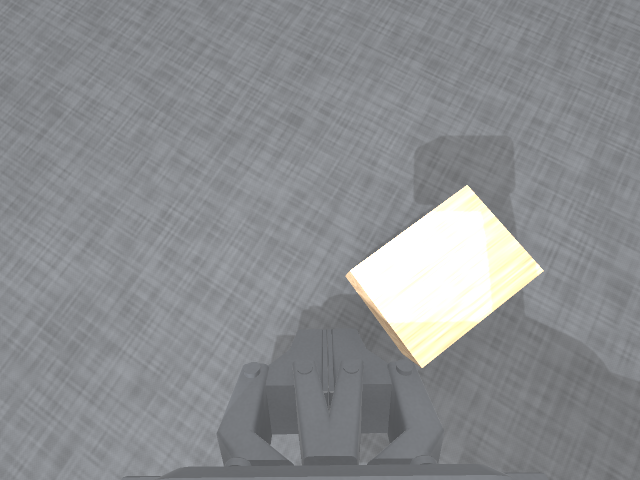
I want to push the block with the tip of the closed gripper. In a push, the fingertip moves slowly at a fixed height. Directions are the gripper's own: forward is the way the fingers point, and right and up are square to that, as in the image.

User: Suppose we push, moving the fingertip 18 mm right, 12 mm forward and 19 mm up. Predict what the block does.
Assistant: It slides, and turns clockwise by about 10° (seen from above).

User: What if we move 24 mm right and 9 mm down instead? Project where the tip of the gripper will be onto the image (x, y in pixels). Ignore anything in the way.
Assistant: [392, 369]

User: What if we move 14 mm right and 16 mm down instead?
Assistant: [365, 382]

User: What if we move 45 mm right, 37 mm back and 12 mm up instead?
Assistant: [524, 424]
